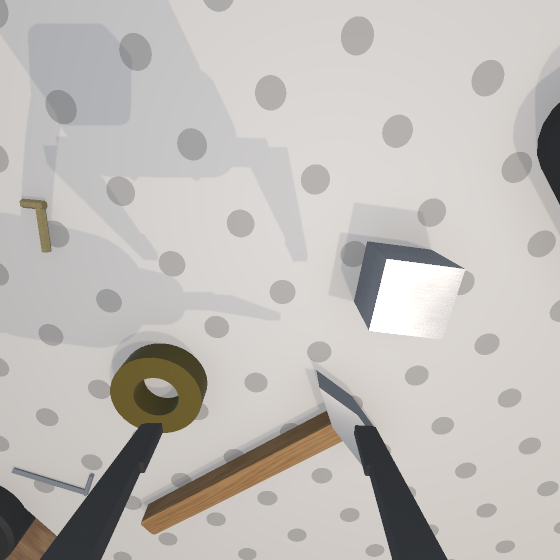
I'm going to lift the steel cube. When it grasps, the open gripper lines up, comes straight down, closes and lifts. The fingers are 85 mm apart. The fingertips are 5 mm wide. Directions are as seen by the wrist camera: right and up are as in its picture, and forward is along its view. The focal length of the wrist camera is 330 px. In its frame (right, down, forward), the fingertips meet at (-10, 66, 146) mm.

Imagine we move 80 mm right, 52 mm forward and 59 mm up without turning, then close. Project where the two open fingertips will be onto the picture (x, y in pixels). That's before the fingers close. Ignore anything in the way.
(325, 290) and (467, 292)

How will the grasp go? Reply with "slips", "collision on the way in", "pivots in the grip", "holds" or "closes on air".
holds

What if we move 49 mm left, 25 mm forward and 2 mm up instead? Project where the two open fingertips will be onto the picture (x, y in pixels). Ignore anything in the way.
(85, 401) and (248, 403)

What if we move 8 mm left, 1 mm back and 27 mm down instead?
(144, 490) and (337, 492)

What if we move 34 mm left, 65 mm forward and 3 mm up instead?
(145, 377) and (277, 378)
